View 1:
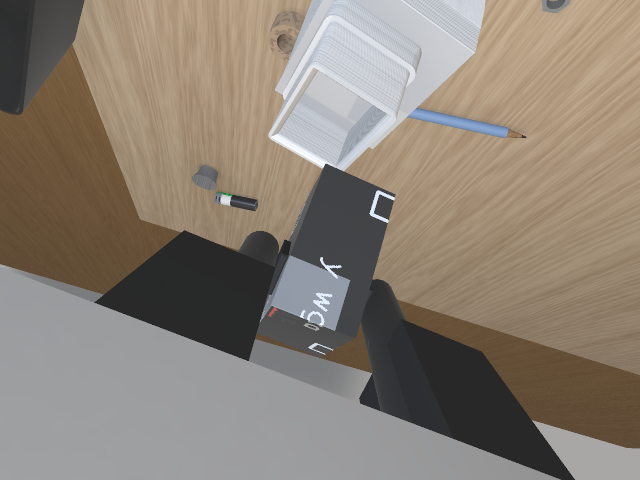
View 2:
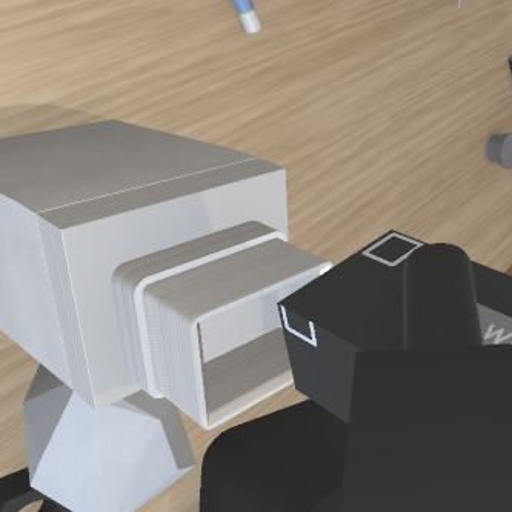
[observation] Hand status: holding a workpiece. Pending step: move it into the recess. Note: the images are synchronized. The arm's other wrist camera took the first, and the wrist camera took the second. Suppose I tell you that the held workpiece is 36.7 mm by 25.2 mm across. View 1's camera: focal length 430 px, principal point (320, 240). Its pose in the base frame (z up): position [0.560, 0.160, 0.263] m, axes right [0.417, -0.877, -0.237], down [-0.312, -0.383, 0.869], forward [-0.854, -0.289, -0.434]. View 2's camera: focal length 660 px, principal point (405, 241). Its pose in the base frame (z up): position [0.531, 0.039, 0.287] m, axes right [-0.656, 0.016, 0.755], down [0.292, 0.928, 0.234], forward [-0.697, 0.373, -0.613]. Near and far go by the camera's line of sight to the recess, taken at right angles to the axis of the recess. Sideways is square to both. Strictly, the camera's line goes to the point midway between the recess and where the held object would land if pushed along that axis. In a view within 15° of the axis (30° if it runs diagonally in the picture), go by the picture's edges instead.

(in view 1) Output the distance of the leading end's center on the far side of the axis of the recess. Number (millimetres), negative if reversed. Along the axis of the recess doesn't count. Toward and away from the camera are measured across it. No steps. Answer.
10
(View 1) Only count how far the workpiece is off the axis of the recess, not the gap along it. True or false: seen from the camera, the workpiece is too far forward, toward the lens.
False
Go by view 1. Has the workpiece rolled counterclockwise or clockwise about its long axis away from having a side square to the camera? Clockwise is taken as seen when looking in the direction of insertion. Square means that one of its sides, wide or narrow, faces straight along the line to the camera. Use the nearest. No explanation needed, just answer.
Clockwise
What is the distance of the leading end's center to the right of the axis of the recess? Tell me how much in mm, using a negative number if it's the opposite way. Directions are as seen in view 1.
15
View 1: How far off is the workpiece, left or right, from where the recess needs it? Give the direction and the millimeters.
15 mm right
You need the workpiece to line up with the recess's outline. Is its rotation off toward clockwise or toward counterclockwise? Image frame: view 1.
It's off toward counterclockwise.
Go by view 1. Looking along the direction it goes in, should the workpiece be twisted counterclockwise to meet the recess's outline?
No.
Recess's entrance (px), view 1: (326, 128)
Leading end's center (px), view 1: (343, 204)
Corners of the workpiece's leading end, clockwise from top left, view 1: (325, 162), (395, 194), (357, 237), (299, 212)
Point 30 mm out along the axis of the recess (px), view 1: (300, 193)
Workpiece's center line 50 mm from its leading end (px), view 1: (299, 333)
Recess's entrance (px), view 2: (271, 342)
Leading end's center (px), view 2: (344, 306)
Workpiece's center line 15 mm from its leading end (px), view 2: (390, 330)
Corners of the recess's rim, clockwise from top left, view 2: (204, 326), (324, 273), (325, 354), (213, 416)
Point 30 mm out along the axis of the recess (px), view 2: (351, 391)
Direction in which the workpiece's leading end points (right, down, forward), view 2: [-0.75, -0.30, 0.58]
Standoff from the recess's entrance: 22 mm
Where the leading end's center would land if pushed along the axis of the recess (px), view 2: (286, 276)
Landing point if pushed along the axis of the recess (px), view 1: (358, 159)
